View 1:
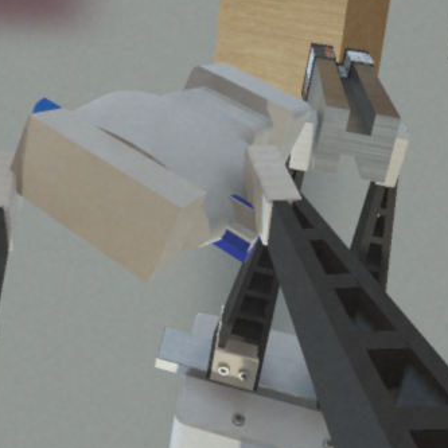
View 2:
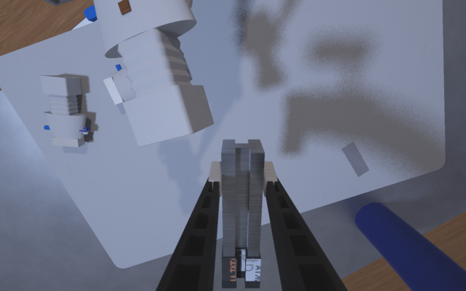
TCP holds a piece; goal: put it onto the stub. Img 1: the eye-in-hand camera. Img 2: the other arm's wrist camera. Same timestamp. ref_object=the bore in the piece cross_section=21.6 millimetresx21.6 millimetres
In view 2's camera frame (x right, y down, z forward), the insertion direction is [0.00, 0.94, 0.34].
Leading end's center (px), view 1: [244, 127]
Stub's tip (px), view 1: [355, 144]
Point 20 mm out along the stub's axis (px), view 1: [363, 171]
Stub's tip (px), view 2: [242, 145]
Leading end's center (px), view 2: [179, 134]
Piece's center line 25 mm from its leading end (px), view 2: [163, 87]
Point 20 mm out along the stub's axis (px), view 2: [242, 108]
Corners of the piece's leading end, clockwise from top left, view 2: [136, 148], [169, 135], [215, 123], [192, 134]
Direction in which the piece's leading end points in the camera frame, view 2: [0.26, 0.95, 0.18]
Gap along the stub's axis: 5.7 mm
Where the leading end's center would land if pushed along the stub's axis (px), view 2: [180, 144]
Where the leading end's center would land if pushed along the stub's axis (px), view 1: [245, 121]
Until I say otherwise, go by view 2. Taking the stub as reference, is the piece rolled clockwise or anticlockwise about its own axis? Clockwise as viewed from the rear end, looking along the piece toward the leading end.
Clockwise
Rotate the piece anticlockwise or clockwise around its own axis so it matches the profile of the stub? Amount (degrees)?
Anticlockwise, 14°
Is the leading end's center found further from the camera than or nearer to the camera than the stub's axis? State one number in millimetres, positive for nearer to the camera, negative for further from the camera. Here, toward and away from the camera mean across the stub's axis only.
-4.8
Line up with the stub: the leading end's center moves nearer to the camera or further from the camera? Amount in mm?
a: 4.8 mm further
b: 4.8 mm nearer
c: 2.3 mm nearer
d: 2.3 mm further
b
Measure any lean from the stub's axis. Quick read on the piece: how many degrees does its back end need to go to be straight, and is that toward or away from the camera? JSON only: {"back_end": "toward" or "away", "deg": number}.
{"back_end": "toward", "deg": 11}
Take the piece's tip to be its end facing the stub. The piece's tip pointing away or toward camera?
toward
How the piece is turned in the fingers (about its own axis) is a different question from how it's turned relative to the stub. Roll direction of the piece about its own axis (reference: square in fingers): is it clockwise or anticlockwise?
Clockwise
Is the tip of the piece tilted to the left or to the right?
The tip is tilted to the right.
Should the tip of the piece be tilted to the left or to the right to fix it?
The tip should be tilted to the left.
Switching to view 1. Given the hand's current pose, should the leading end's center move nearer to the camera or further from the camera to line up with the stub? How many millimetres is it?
Further, 9.1 mm
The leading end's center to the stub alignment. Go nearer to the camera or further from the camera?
Further
